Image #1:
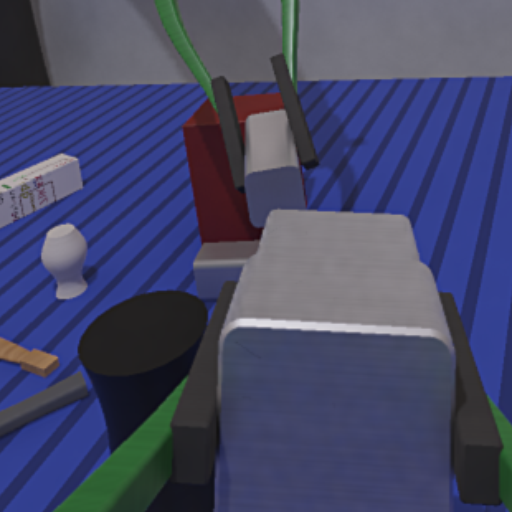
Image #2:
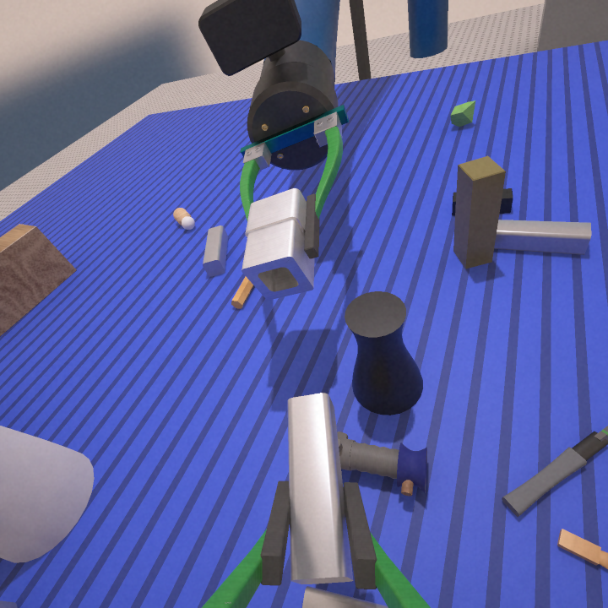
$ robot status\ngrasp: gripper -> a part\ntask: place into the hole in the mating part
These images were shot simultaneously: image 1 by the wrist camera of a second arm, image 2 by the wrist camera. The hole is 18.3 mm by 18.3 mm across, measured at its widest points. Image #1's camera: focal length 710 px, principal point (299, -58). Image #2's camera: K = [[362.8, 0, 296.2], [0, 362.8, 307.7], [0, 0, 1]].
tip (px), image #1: (275, 196)
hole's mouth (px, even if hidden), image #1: (337, 284)
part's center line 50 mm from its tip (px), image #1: (270, 143)
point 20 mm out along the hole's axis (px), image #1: (338, 248)
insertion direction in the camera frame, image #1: [-0.06, -0.04, -1.00]
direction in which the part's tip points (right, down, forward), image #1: [0.07, 0.05, -1.00]
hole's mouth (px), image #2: (278, 279)
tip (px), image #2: (311, 404)
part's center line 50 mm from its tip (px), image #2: (320, 540)
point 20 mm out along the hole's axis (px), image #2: (275, 310)
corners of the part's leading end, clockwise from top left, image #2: (285, 398), (327, 392), (335, 410), (296, 416)
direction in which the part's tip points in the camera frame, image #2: [-0.03, -0.75, 0.66]
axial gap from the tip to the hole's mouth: 71 mm
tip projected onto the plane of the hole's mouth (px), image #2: (315, 276)
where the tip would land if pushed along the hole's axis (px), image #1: (243, 301)

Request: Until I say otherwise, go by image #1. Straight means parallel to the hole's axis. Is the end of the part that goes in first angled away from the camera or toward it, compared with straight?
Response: away

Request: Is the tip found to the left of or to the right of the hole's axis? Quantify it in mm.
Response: left, 19 mm

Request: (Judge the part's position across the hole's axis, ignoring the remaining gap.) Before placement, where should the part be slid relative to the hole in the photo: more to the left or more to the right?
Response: It should be slid more to the right.

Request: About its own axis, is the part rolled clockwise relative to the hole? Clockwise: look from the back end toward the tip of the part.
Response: yes

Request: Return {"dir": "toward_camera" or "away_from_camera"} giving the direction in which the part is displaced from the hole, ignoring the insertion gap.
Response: {"dir": "away_from_camera"}

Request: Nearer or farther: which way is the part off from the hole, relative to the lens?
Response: Farther

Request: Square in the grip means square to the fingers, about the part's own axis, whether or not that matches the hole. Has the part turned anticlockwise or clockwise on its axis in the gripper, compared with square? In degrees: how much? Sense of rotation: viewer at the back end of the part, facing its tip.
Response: anticlockwise, 12 degrees

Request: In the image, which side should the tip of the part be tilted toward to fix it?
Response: Left

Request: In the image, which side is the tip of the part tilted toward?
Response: Right
